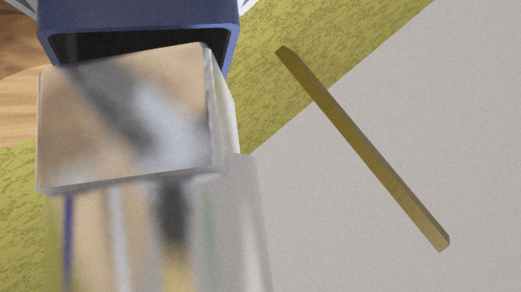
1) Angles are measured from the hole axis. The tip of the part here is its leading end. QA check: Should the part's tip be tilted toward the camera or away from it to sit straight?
The tip should be tilted 2° toward the camera.
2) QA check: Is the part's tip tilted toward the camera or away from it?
The tip is tilted 2° away from the camera.
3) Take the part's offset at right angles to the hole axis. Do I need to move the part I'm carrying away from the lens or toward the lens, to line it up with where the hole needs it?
I need to move it away from the lens.
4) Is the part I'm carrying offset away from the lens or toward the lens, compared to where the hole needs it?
It's offset toward the lens.
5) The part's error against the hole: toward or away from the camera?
Toward
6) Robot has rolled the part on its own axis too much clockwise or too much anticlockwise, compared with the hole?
anticlockwise
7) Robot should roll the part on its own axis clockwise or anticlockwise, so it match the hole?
clockwise
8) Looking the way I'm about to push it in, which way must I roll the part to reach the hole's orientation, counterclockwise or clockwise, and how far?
Clockwise, 14°.
